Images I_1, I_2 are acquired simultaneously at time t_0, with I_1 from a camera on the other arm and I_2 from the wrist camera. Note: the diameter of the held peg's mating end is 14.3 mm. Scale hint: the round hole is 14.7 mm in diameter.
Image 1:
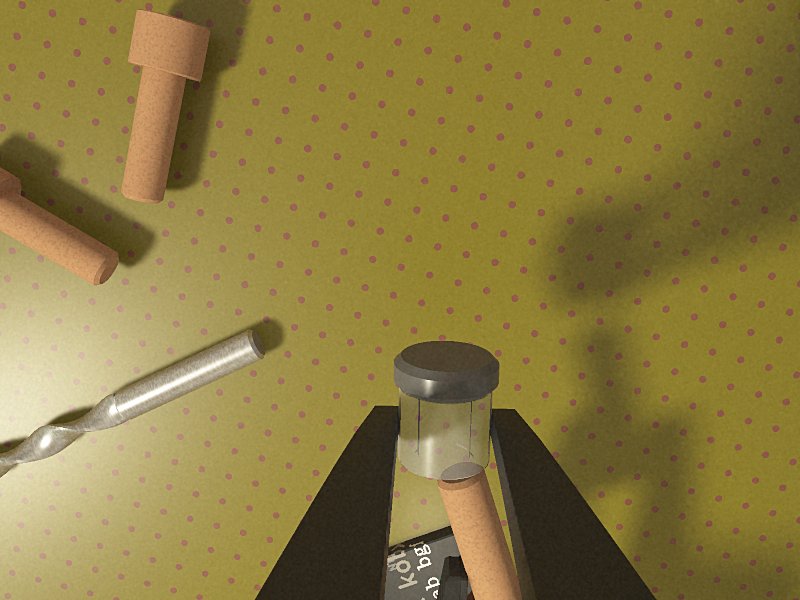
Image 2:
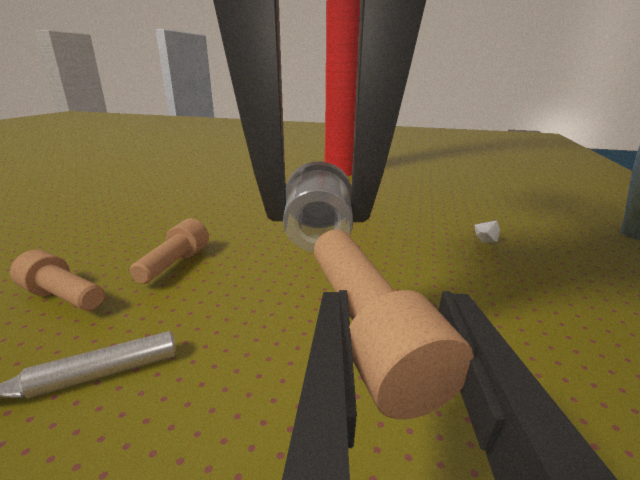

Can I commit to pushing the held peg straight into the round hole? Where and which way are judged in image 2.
No. Swing the held peg's rear end 17.9° left, pivoting on its tip. Move the held peg 4.8 mm left and 5.5 mm closer to the camera. Then push it straight in.
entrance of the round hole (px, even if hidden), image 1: (443, 457)
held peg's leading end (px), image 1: (459, 472)
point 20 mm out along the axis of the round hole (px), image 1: (441, 520)
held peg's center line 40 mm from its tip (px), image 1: (496, 587)
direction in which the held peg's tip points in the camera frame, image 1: [-0.29, -0.93, -0.22]
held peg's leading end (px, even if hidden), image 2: (331, 246)
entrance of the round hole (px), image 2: (318, 223)
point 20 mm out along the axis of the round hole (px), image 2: (317, 250)
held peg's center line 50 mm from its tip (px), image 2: (399, 342)
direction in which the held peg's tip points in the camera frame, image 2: [-0.30, -0.46, 0.84]
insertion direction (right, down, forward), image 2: [0.01, -0.48, 0.88]
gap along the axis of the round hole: 7.5 mm
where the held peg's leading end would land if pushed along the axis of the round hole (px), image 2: (331, 236)
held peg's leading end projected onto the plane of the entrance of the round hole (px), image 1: (460, 448)
